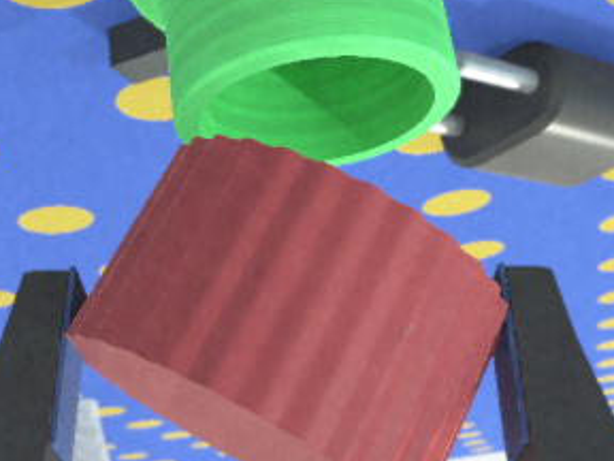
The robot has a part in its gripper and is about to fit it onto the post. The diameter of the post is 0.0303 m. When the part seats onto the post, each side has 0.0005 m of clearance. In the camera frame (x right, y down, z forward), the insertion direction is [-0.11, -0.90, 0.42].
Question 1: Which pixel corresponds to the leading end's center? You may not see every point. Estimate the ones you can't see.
[334, 243]
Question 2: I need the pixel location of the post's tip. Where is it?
[317, 115]
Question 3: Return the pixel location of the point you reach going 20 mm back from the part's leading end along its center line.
[241, 422]
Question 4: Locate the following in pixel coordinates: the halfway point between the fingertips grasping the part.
[286, 281]
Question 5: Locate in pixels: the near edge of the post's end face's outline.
[307, 47]
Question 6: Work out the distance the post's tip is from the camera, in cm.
10.7 cm
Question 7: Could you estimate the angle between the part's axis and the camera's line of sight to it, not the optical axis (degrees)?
71 deg
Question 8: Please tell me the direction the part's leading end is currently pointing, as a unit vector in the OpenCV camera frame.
[0.46, -0.80, 0.37]
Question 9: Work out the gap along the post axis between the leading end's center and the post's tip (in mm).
13 mm
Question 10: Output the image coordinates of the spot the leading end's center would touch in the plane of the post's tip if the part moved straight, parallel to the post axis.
[316, 124]
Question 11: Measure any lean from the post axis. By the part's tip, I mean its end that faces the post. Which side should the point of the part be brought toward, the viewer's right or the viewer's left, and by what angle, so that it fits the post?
The viewer's left, 34°
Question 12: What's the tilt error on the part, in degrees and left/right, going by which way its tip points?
34° right
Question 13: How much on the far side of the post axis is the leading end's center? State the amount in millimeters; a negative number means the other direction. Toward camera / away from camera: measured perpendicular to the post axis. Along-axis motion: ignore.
+2
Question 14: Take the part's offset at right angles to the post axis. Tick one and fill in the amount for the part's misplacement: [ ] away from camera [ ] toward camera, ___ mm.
Away from camera, 2 mm
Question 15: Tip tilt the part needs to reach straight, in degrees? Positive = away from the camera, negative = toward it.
-4°
